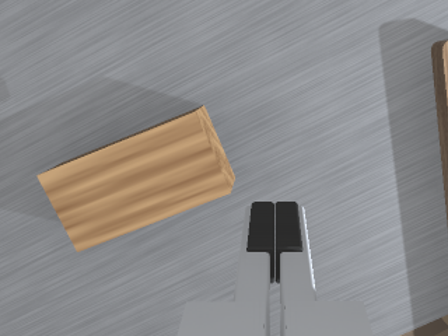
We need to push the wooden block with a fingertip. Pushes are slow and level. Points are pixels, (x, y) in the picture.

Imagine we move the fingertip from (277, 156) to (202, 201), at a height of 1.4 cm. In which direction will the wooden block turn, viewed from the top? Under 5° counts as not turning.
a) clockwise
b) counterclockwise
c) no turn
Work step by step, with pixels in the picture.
In the picture, it goes mostly left.
The center of mass is at (142, 176).
The push's line passes below the center of mass.
Pushing left, below the center of mass, turns it clockwise.
Answer: a
